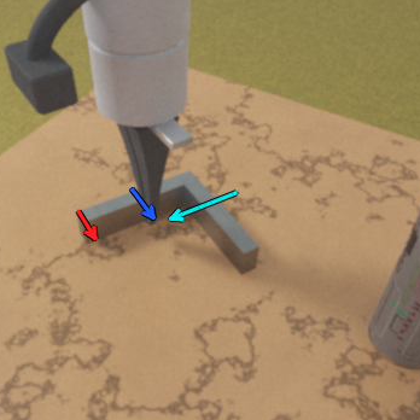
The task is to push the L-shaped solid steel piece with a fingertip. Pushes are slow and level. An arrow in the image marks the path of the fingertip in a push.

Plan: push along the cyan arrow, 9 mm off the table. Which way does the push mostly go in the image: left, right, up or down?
left

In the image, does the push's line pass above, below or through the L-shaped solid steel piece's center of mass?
Through it

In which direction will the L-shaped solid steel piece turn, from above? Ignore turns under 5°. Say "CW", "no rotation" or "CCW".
no rotation
